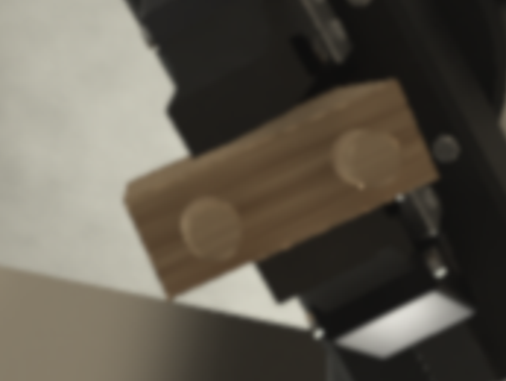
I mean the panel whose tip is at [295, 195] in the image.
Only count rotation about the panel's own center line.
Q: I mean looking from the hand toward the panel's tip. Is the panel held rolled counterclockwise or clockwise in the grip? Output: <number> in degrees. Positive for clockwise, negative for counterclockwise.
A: -6

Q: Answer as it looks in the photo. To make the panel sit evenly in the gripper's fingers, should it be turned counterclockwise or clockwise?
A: Counterclockwise

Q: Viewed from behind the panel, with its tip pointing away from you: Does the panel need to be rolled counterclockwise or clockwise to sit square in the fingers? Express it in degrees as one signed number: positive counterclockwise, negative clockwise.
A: -6
